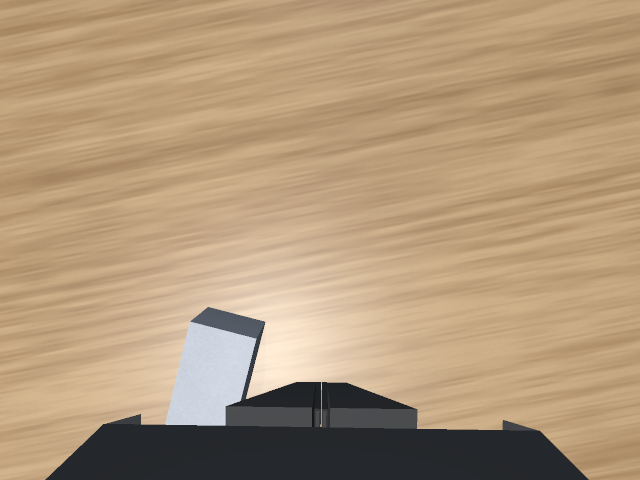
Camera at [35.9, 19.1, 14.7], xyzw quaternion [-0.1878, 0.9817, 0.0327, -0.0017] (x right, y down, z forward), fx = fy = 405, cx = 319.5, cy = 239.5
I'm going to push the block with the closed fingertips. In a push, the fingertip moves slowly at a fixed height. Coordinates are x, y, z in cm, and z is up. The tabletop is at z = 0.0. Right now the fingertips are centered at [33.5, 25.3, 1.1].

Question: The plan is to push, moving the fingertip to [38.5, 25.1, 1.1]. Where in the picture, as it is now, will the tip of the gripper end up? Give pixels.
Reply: [188, 347]

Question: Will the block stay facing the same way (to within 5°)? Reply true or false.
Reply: false
